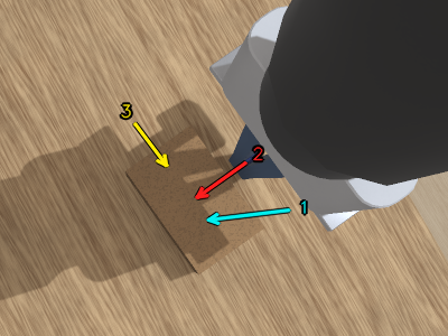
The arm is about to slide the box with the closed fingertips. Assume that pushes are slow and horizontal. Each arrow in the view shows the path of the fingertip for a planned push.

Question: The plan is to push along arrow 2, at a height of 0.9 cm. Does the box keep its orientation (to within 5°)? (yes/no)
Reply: yes
